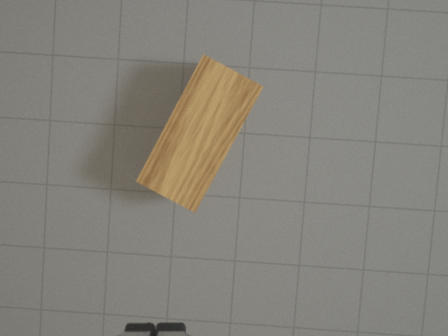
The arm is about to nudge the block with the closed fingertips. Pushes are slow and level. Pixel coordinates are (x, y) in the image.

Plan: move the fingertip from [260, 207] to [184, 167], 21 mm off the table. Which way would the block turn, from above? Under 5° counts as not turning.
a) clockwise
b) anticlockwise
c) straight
a

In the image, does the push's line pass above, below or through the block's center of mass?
Below it

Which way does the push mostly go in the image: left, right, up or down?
left
